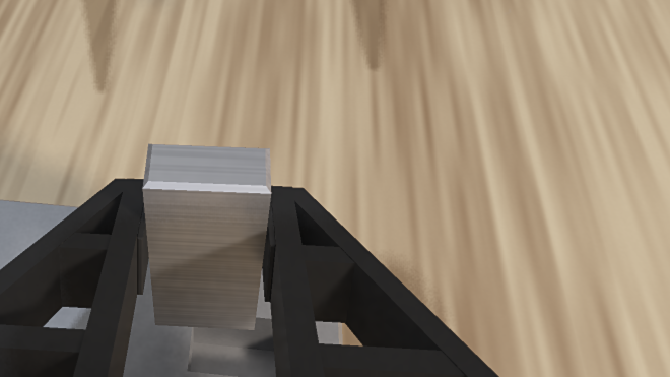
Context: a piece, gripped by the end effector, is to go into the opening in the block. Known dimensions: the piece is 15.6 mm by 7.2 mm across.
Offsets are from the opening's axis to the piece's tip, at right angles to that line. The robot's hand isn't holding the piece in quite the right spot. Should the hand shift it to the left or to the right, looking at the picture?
It should shift it to the right.
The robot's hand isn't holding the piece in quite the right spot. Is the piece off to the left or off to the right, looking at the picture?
It's off to the left.
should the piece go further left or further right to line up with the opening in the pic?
further right
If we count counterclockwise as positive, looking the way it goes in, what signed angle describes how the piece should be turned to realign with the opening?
-3°
